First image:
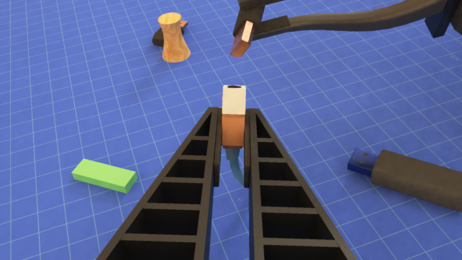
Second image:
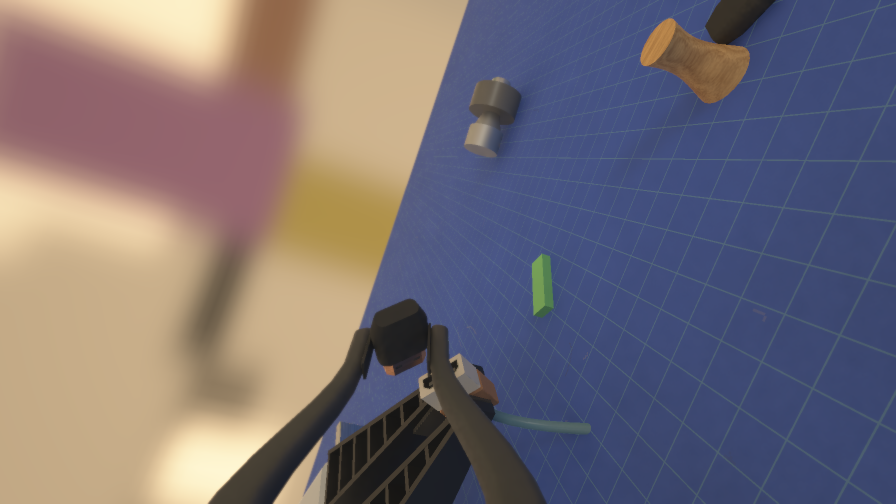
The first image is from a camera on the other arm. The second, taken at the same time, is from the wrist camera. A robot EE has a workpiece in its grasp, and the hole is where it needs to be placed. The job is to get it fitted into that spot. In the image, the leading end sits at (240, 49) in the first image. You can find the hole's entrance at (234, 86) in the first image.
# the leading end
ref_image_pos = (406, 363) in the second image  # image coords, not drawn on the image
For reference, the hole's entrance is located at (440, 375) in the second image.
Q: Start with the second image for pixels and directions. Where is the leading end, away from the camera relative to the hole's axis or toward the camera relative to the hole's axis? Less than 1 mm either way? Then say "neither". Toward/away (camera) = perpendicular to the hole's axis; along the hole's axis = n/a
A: neither
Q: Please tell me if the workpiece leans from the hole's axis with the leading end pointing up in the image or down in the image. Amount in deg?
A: down, 19°
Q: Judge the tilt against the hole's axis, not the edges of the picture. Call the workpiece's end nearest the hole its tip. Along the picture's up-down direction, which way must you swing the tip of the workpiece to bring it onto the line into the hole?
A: Upward
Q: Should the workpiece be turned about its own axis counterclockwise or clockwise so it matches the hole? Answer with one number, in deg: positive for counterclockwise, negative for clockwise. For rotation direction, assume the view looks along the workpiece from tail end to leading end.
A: -16
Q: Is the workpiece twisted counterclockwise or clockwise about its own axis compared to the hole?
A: counterclockwise
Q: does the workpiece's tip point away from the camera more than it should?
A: yes
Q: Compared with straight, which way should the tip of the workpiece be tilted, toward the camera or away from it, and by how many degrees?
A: Toward the camera, 28°
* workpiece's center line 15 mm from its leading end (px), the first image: (249, 18)
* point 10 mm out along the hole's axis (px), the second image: (423, 361)
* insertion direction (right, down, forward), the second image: [0.57, 0.62, 0.53]
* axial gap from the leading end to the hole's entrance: 14.9 mm
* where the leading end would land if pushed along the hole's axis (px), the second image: (433, 385)
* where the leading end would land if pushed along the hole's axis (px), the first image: (239, 87)
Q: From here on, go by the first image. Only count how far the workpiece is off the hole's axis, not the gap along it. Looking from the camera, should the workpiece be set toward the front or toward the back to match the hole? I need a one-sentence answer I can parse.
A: It should be set toward the back.
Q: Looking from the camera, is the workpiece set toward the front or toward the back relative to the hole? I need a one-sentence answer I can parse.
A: It is set toward the front.
